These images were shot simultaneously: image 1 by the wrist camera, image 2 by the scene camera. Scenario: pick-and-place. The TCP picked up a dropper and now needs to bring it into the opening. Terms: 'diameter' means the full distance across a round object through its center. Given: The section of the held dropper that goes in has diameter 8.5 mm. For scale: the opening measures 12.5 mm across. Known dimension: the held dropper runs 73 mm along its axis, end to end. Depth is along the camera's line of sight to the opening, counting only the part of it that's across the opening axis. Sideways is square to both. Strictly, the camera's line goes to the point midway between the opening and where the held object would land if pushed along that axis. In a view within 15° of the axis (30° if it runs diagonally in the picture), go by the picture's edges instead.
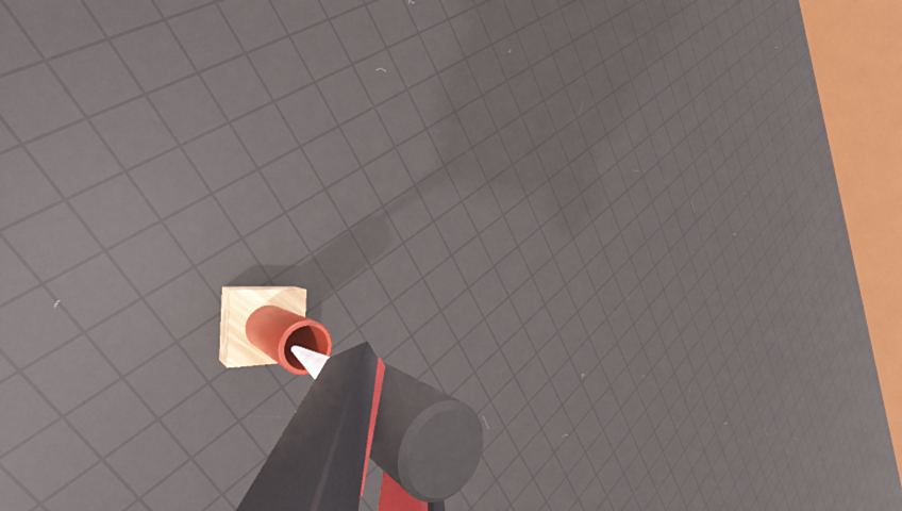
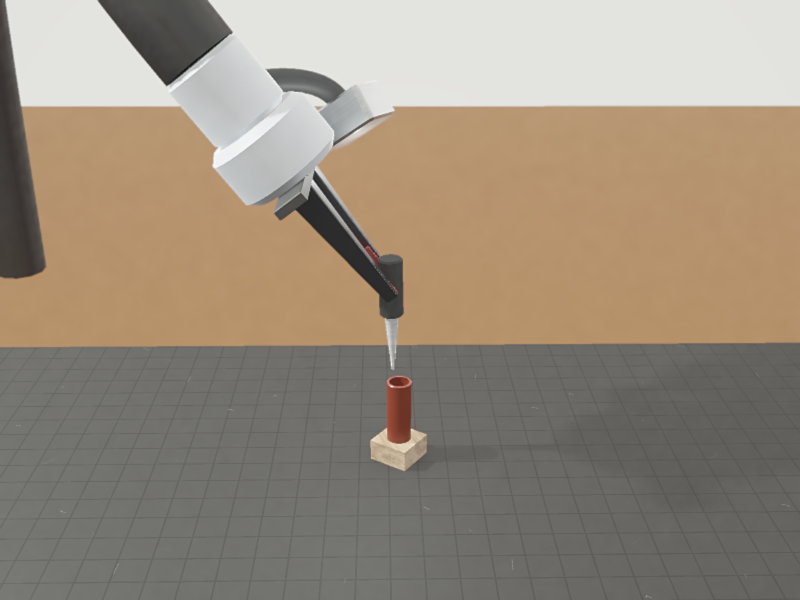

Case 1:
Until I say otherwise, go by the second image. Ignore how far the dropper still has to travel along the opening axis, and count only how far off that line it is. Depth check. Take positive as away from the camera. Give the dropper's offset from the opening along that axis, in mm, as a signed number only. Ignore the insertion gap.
+4.0
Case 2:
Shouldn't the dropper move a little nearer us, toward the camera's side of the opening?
Yes
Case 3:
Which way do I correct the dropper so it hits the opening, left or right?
right
